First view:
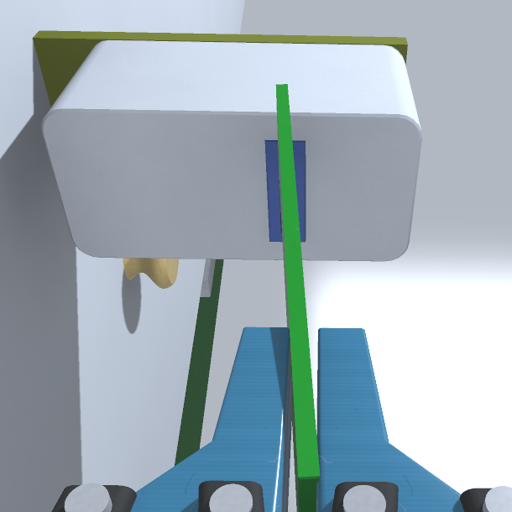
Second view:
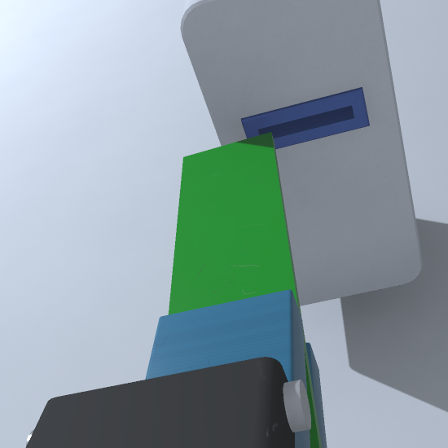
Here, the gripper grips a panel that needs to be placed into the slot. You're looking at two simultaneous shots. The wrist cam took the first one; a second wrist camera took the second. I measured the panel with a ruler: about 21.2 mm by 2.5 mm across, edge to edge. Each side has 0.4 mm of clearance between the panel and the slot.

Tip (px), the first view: [282, 128]
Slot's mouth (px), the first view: [286, 195]
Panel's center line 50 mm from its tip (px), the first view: [292, 276]
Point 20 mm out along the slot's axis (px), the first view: [282, 242]
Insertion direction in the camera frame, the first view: [0.00, -0.66, 0.75]
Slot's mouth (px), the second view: [305, 123]
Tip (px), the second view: [228, 148]
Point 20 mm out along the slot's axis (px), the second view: [310, 170]
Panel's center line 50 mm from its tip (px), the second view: [232, 271]
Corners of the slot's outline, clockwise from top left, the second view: [257, 129], [351, 105], [354, 118], [261, 141]
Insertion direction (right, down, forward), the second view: [-0.01, -0.66, 0.75]
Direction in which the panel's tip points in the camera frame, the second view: [-0.05, -0.59, 0.81]
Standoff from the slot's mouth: 2 mm
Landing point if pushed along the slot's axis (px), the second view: [228, 144]
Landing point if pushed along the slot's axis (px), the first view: [283, 124]
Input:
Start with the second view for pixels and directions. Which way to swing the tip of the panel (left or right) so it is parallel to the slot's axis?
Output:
Right
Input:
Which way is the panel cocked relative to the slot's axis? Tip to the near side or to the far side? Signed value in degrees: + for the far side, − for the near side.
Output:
5
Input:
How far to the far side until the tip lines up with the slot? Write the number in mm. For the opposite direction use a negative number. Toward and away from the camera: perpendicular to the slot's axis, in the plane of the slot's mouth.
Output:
-5
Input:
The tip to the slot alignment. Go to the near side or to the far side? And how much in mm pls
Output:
Near side, 5 mm
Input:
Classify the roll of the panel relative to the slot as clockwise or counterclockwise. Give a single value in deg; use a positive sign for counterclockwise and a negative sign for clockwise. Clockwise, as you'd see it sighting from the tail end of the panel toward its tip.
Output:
0
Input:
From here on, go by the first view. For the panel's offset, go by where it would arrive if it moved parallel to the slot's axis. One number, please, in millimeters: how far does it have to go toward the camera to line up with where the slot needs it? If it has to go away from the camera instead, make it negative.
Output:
-18 mm
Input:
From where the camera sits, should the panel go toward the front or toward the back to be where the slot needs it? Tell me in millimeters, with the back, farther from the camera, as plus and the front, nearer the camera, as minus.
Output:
+18 mm
